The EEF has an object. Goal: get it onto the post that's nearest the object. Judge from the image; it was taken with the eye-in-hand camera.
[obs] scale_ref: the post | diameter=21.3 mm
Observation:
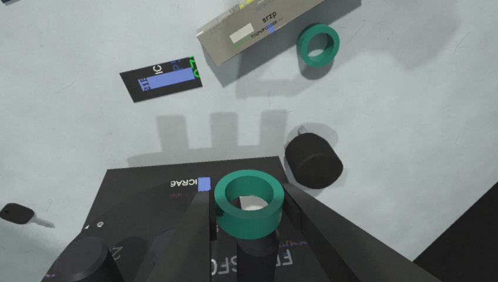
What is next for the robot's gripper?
Tilt the object's back end 2° toward the camera, pivoting on its leading end. Move the object 5 mm right and 3 mm toward the camera. Then slide it straight on.
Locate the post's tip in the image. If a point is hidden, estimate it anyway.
(258, 233)
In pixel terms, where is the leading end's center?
(248, 211)
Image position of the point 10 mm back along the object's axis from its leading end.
(249, 196)
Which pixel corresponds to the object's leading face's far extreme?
(250, 188)
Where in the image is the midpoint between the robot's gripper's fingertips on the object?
(245, 193)
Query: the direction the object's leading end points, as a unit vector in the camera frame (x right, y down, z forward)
[-0.03, 0.84, 0.54]
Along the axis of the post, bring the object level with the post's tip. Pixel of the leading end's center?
(247, 227)
